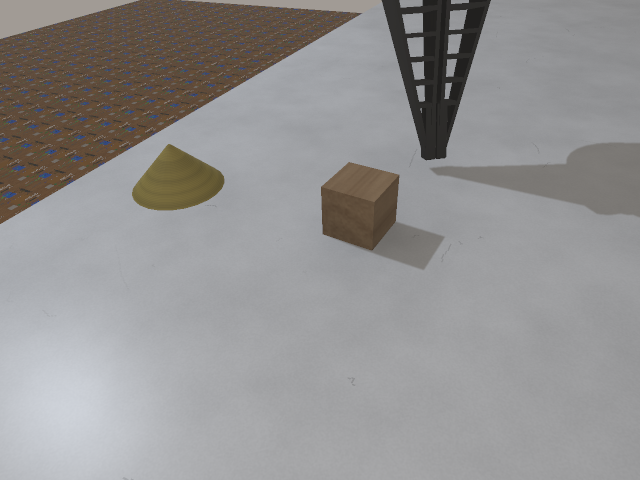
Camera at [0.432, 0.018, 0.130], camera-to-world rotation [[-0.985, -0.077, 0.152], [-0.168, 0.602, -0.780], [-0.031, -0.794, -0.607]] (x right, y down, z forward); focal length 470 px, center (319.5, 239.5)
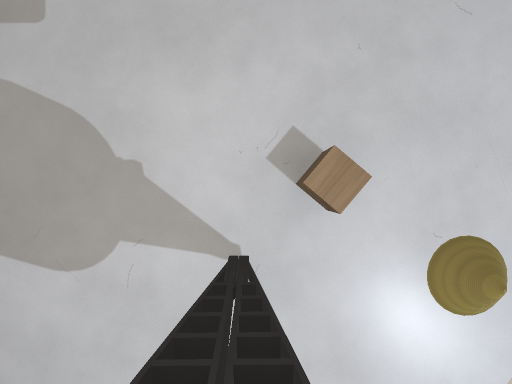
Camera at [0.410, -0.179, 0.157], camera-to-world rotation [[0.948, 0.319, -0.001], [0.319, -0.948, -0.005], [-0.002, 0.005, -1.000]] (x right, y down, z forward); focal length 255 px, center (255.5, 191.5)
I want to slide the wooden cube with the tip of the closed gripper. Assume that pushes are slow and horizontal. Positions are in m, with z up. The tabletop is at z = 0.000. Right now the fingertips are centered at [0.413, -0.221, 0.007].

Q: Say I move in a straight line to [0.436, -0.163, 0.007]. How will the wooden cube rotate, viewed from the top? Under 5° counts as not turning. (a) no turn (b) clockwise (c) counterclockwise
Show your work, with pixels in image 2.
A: The push goes from [239, 261] to [307, 179].
In image 2, it goes mostly up.
The center of mass is at [330, 180].
The push's line passes left of the center of mass.
Pushing up, left of the center of mass, turns it clockwise.
Answer: b
